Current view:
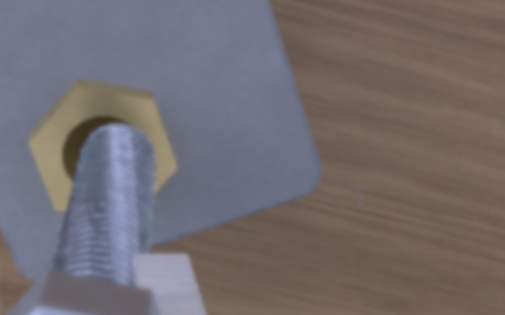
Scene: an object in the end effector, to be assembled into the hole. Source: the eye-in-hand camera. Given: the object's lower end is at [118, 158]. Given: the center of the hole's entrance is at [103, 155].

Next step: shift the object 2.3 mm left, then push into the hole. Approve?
No. Tilt the object's rear end 5 degrees right, pivoting on its tip. Then make that move, and push it straight in.
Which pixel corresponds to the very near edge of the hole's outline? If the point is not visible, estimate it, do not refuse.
[99, 115]
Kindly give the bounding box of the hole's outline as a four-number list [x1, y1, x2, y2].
[61, 115, 145, 194]
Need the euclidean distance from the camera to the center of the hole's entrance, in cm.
20.4 cm
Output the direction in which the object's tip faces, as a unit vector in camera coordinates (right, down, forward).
[0.08, -0.30, 0.95]
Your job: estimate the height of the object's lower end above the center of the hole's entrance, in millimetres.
1.7
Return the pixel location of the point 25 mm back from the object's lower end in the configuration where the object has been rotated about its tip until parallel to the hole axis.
[125, 218]
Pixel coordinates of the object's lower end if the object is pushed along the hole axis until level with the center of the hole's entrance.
[118, 155]
